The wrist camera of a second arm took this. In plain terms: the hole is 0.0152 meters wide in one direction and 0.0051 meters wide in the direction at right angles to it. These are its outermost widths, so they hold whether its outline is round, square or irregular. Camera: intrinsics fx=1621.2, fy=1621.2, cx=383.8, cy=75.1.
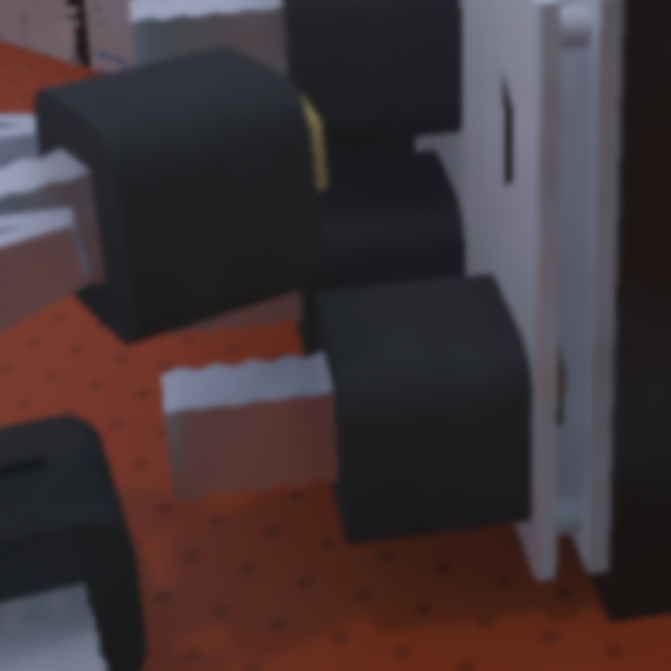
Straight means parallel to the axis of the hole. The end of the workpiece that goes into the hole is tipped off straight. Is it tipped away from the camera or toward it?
away
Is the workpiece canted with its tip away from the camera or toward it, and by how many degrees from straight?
Tip away from the camera, 20°
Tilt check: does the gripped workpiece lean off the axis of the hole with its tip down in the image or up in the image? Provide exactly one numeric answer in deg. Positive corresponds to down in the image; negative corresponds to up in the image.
-9
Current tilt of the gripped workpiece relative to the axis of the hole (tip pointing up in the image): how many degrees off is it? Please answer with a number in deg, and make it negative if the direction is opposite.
9
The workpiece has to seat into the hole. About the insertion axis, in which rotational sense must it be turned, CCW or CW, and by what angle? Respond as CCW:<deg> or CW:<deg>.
CW:5
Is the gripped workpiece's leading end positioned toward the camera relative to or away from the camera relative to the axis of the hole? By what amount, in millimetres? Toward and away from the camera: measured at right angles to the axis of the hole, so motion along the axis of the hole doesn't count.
away, 5.1 mm
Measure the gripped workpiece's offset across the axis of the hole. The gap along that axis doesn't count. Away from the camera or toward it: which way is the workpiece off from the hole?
away
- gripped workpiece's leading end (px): (315, 149)
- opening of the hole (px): (508, 138)
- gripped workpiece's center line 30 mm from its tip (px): (94, 212)
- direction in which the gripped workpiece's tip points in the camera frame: [0.85, -0.22, 0.47]
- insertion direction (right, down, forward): [0.99, -0.09, 0.14]
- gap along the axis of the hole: 23.9 mm
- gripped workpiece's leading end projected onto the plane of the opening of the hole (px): (499, 131)
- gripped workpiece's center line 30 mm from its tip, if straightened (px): (77, 173)
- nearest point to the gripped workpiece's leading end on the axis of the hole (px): (320, 156)
